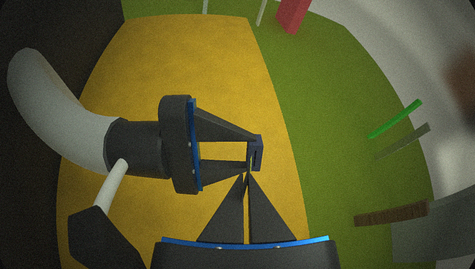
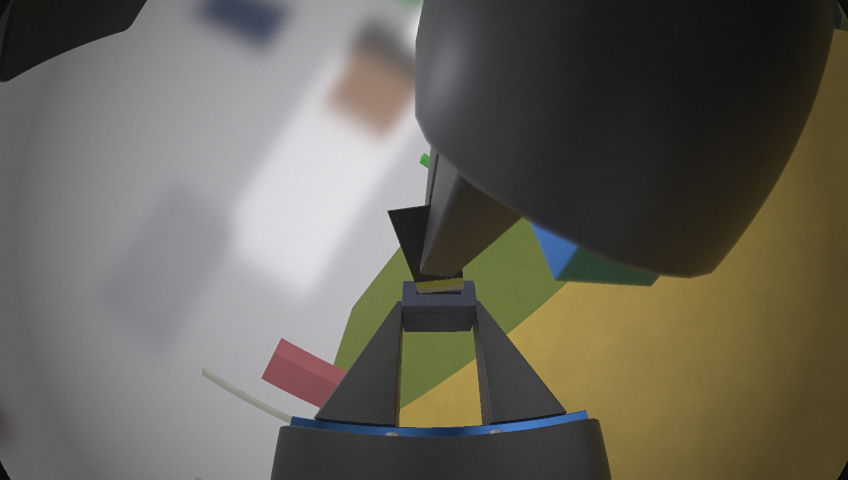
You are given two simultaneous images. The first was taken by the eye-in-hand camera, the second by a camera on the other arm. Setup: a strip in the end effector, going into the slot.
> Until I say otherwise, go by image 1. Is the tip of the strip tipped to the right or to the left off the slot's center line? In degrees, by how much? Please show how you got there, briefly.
Tip at [251, 163]
50 mm back along its center line: [241, 196]
If it were straight, that would be at [255, 204]
The difference has a component of 11.9 px to the left
At about 1.36 px/mm, that's 11.9 / 1.36 = 8.8 mm
Its rear end leans asin(8.8 / 50) = 10° that way, so its tip points to the right
Answer: 10 deg right
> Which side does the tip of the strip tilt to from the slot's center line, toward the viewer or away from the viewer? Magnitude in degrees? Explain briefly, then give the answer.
Tip at [251, 163]
50 mm back along its center line: [241, 196]
If it were straight, that would be at [255, 204]
The difference has a component of 7.8 px toward the viewer
At about 0.83 px/mm, that's 7.8 / 0.83 = 9.4 mm
Its rear end leans asin(9.4 / 50) = 11° that way, so its tip points away from the viewer
Answer: 11 deg away
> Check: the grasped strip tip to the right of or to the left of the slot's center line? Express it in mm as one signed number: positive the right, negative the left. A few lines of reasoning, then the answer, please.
Tip at [251, 163], slot at [254, 159]
Gap along the axis ≈ 6.4 mm
Pushed straight in, it lands at [250, 159]
Its miss has a component of 3.8 px to the left
Scale that way ≈ 0.99 px/mm
Offset = 3.8 / 0.99 = 3.8 mm
Answer: -3.8
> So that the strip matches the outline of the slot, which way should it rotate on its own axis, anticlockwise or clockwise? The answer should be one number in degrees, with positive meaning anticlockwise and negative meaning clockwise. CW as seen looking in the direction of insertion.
-1
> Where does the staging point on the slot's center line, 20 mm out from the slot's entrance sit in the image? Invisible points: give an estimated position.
[256, 172]
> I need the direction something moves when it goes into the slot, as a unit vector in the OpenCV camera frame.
[0.01, -0.48, 0.88]
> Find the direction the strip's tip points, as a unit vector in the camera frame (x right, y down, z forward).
[0.21, -0.32, 0.92]
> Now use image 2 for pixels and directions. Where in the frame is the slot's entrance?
[439, 292]
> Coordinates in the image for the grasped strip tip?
[441, 290]
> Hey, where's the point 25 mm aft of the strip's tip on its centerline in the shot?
[434, 260]
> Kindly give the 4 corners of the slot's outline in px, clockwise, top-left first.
[416, 291], [461, 291], [461, 294], [416, 294]
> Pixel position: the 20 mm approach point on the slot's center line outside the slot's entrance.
[441, 262]
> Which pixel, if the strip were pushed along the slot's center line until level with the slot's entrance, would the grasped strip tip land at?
[440, 299]
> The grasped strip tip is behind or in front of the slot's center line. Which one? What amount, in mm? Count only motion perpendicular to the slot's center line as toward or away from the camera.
3.7 mm in front
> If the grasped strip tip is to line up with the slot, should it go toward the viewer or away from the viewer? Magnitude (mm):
3.7 mm away
